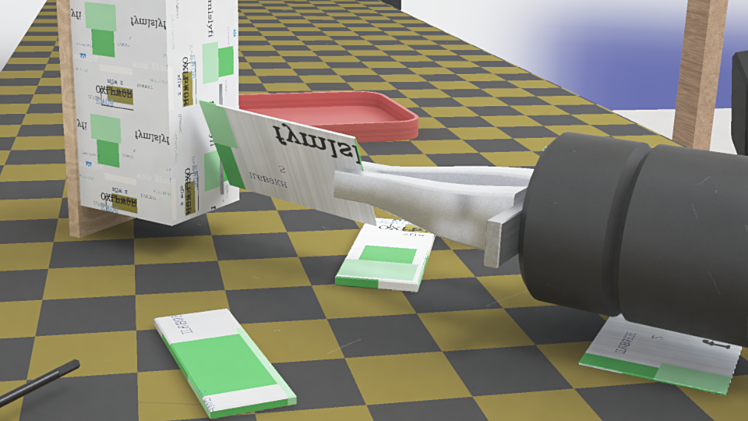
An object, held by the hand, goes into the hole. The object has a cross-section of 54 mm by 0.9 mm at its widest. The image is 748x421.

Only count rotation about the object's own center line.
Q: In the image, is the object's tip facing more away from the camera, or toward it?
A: Away
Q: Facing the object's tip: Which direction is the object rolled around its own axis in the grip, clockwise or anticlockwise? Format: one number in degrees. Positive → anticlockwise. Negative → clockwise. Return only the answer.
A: -30
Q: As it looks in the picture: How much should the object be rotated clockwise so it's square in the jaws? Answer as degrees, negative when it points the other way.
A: 30
